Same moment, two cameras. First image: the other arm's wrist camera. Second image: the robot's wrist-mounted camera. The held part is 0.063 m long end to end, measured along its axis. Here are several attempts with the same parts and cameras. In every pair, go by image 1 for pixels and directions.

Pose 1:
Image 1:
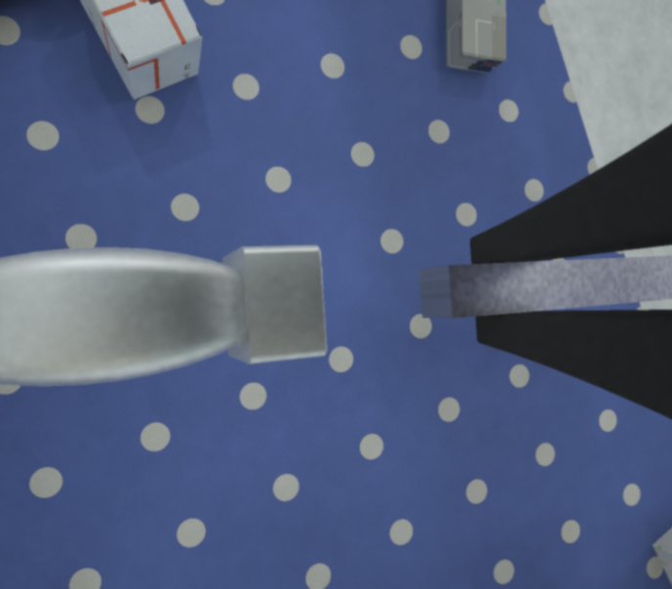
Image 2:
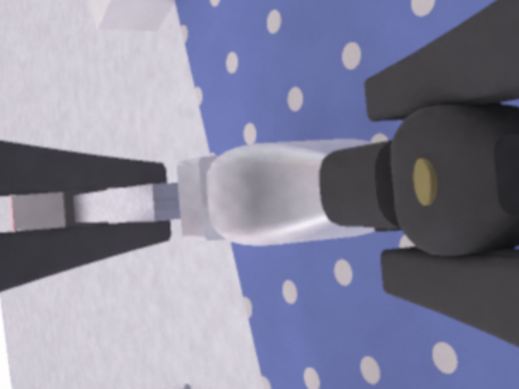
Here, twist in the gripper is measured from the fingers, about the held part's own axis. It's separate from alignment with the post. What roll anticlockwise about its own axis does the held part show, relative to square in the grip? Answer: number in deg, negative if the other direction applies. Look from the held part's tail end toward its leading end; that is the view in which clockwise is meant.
0
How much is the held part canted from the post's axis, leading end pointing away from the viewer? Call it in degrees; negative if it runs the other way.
0
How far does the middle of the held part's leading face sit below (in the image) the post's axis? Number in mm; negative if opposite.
0.0
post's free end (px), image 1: [434, 292]

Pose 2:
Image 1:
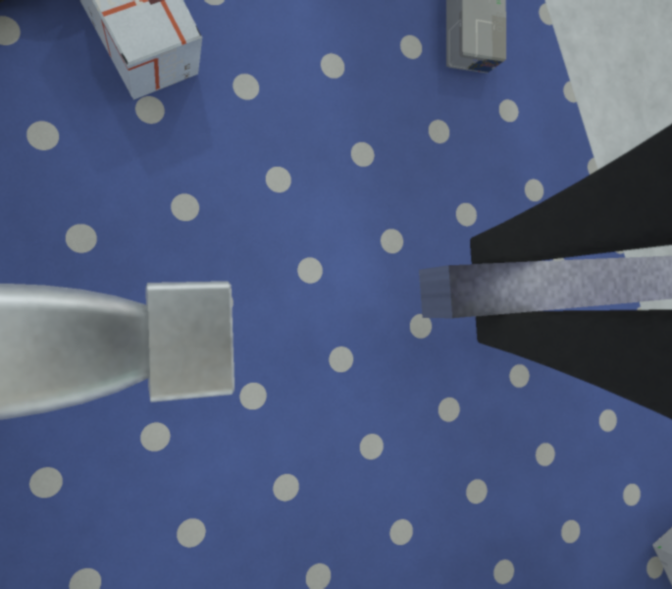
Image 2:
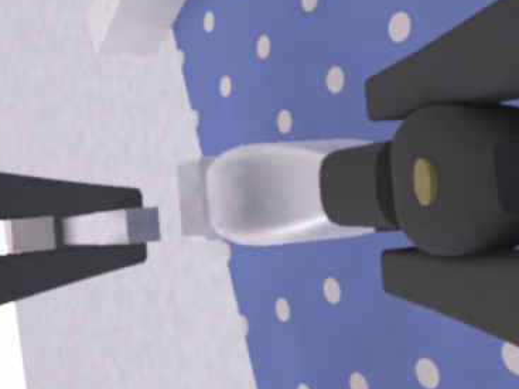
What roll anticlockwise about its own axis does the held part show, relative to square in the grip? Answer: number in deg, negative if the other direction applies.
0
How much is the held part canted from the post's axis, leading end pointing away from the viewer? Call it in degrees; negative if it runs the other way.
-1
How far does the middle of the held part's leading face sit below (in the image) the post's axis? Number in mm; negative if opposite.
3.6
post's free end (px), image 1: [434, 292]

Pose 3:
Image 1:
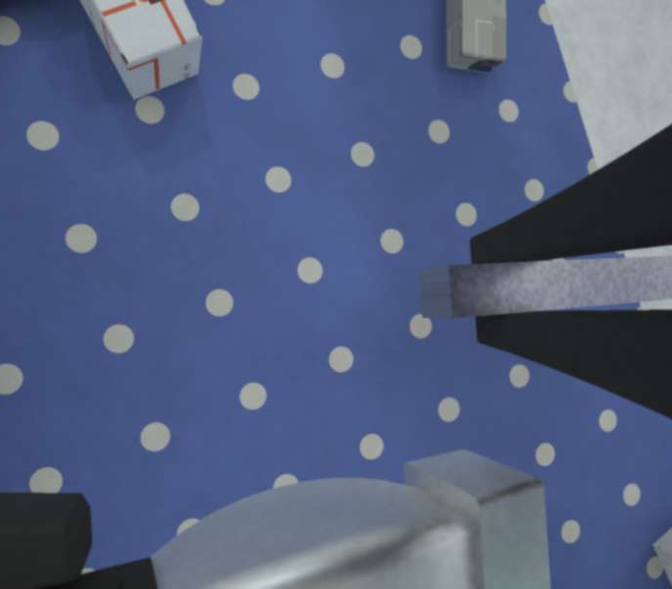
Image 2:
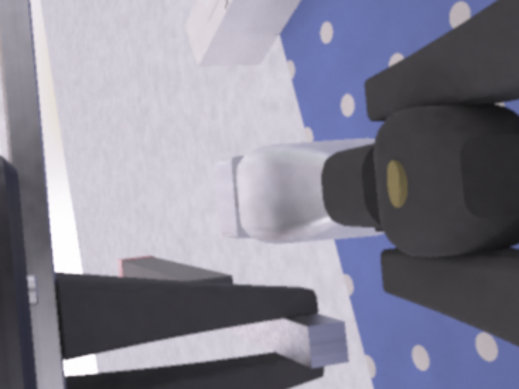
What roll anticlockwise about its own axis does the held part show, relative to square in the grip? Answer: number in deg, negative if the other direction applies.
0
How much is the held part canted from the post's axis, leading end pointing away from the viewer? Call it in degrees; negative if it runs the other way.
3
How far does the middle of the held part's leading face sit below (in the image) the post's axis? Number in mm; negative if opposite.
29.3
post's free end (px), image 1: [434, 292]

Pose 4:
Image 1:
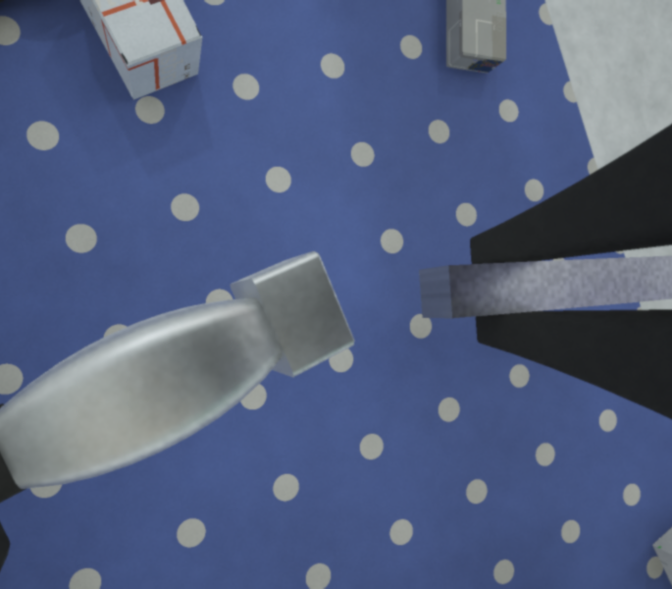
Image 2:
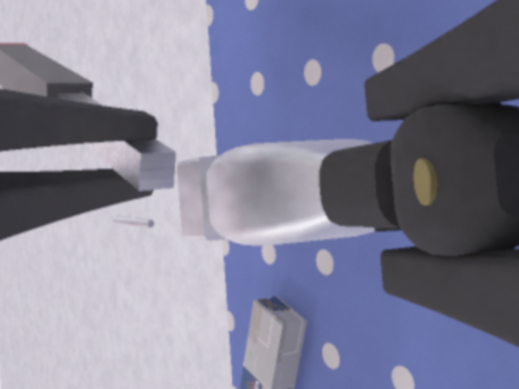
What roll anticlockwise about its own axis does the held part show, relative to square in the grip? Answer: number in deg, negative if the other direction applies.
0
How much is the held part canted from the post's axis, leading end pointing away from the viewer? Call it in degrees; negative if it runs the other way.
1
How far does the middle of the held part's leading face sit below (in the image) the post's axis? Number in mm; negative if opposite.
-0.2
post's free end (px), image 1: [434, 292]

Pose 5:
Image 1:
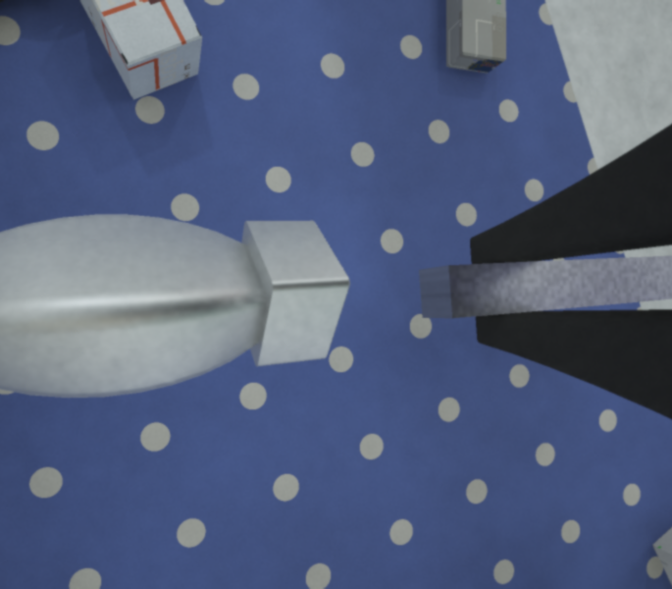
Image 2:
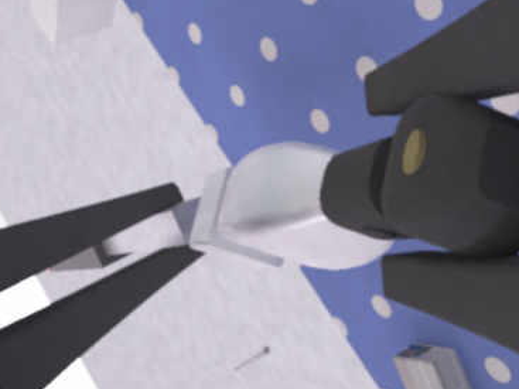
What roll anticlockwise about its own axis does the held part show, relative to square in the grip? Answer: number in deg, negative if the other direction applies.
-22
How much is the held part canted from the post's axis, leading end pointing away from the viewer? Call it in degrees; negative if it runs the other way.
1
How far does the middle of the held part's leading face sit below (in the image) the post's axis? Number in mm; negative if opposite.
-1.5
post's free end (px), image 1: [434, 292]

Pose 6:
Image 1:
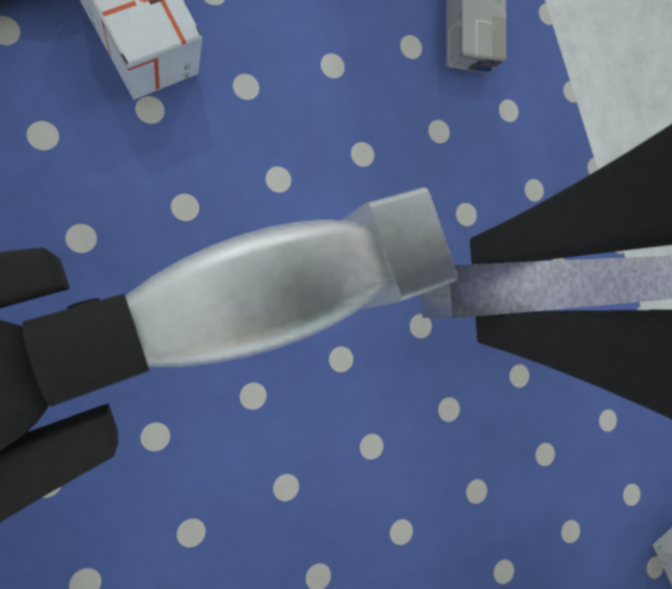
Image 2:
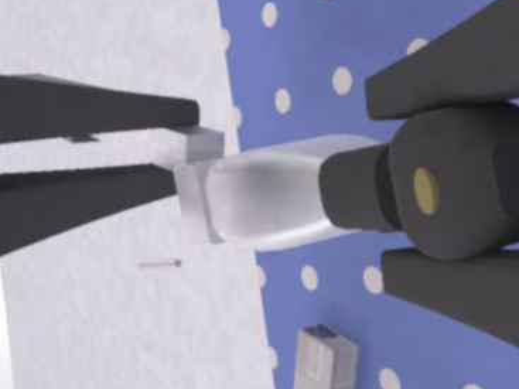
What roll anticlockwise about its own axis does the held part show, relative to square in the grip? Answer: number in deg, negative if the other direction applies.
7
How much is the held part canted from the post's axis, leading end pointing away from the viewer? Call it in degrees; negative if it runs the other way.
1
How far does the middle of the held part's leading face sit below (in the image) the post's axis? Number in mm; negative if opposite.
-7.3
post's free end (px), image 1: [434, 292]
